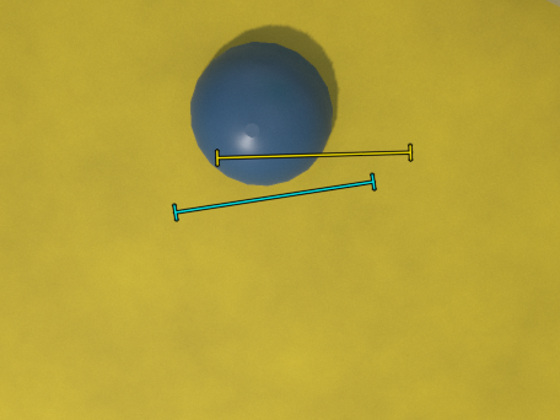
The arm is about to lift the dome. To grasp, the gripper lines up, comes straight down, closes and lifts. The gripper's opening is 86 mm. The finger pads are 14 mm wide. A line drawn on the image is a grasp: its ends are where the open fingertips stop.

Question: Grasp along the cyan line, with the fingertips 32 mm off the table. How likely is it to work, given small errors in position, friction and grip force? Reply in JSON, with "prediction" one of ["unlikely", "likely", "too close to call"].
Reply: {"prediction": "unlikely"}
